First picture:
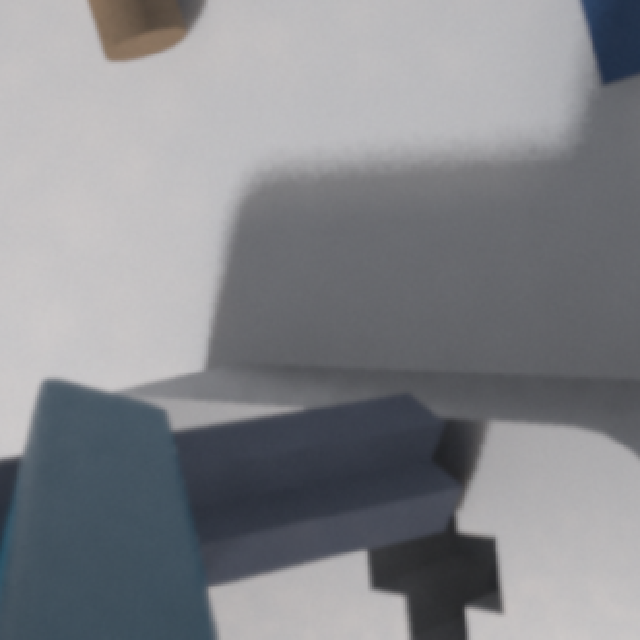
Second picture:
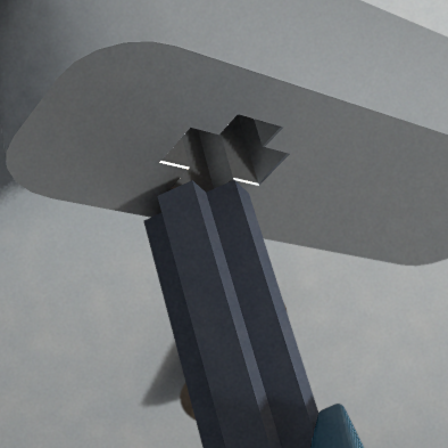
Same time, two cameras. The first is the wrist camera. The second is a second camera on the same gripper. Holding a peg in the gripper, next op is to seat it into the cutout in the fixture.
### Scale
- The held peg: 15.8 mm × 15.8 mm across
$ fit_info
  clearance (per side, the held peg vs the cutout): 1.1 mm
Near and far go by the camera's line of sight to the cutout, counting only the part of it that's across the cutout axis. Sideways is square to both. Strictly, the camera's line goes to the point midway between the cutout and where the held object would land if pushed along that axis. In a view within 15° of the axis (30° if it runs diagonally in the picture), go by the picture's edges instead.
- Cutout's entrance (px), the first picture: (430, 564)
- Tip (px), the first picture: (404, 465)
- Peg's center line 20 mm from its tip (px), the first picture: (276, 491)
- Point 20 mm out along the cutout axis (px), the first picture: (317, 610)
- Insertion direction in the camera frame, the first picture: [0.75, -0.03, 0.66]
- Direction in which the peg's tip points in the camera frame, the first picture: [0.80, 0.01, 0.59]
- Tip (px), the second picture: (196, 207)
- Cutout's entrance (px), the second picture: (226, 158)
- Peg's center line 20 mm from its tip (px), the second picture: (229, 319)
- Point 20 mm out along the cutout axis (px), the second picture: (257, 266)
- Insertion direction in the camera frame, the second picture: [-0.32, -0.78, 0.53]
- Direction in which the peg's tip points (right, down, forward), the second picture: [-0.34, -0.83, 0.44]
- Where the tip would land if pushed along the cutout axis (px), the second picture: (195, 202)
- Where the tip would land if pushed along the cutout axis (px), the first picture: (409, 464)
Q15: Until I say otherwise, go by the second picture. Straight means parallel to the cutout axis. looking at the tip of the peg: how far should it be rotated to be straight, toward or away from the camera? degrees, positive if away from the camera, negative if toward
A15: +6°
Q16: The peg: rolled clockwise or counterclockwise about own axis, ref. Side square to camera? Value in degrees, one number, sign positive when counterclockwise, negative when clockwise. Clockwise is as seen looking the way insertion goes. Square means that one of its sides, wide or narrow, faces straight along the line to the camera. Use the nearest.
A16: 17
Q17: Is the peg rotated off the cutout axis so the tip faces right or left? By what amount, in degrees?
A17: 1° left
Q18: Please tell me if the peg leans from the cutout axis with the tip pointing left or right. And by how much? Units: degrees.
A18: 1° left
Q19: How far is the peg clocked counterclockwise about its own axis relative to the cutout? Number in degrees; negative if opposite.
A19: -31
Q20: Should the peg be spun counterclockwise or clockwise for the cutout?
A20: Counterclockwise
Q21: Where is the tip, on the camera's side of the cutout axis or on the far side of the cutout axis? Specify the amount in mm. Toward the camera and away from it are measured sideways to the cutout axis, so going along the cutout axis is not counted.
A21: 9.3 mm to the far side
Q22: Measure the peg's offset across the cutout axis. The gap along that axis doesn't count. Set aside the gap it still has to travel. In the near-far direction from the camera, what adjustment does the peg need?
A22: Move it nearer the camera.
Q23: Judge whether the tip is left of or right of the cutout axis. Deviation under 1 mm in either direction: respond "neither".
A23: Left
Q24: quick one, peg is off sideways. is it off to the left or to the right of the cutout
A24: to the left
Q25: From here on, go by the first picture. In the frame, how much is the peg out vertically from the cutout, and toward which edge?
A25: 10.9 mm, toward the top edge
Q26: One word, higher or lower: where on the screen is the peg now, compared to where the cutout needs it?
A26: higher
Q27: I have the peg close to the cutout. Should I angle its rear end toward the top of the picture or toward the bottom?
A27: Bottom
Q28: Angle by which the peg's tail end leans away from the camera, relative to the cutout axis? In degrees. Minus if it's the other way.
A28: 3
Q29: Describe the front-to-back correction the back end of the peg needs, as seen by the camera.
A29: Leaning toward the camera
